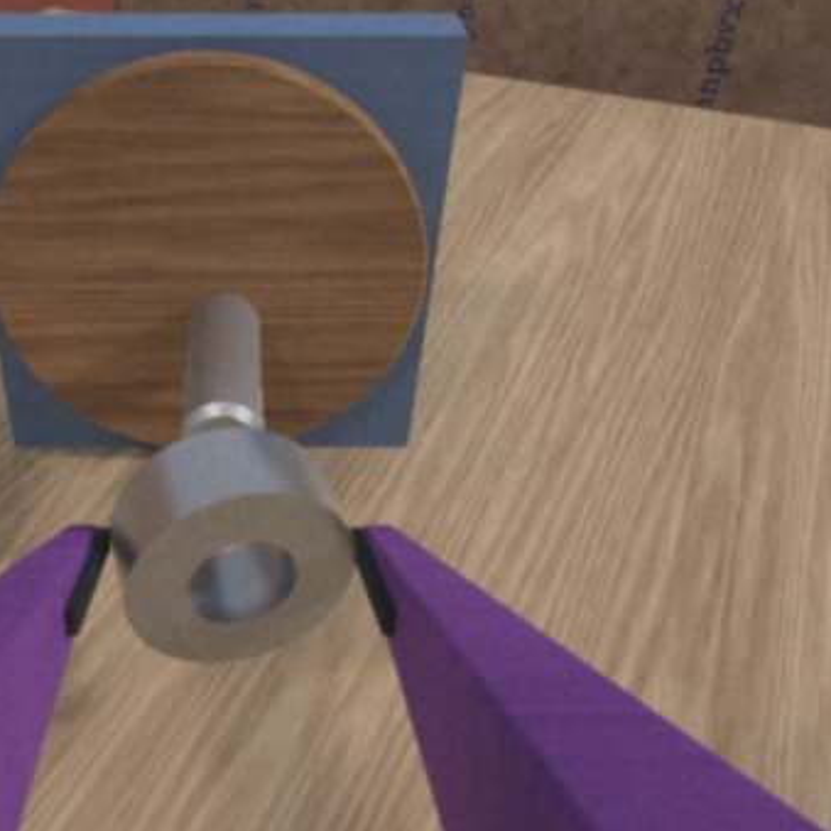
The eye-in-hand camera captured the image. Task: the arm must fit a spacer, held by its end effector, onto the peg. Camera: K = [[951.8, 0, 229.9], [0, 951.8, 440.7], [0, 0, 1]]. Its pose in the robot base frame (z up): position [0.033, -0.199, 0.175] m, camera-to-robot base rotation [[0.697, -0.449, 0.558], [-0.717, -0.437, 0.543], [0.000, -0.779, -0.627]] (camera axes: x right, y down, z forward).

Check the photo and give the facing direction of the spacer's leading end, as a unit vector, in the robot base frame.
[0.53, 0.85, 0.00]
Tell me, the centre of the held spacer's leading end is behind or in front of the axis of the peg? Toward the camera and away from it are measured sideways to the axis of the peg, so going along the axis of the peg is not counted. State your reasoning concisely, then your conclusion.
Leading end at (219, 515), peg at (222, 441)
Gap along the axis ≈ 26.3 mm
Pushed straight on, it lands at (220, 430)
Its miss has a component of 10.6 px toward the viewer
Scale that way ≈ 3.66 px/mm
Offset = 10.6 / 3.66 = 2.9 mm
Answer: in front
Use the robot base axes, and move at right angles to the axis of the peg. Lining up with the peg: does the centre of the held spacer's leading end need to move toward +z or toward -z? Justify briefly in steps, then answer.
Move to the right ≈ 0.5 mm, along [0.70, -0.72, -0.02]
Move away from the viewer ≈ 2.9 mm, along [-0.01, 0.01, -1.00]
z: 0.5 × -0.02 + 2.9 × -1.0 = -2.9 mm
Answer: -z
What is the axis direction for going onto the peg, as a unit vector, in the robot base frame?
[0.72, 0.70, 0.00]
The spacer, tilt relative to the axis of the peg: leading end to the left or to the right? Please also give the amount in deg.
left, 14 deg
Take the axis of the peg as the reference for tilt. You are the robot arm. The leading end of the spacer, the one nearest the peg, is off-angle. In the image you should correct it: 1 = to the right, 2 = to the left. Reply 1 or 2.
1
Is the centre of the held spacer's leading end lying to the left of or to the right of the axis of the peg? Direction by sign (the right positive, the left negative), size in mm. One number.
-0.5
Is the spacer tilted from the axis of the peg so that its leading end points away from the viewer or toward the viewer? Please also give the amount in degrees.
away, 1 deg
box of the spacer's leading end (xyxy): [109, 426, 324, 592]
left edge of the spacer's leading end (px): (109, 532)
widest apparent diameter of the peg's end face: 64 px
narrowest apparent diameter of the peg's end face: 49 px
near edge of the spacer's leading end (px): (219, 428)
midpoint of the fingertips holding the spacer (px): (230, 537)
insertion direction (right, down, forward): [0.00, -0.63, 0.78]
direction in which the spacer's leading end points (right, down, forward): [-0.24, -0.61, 0.76]
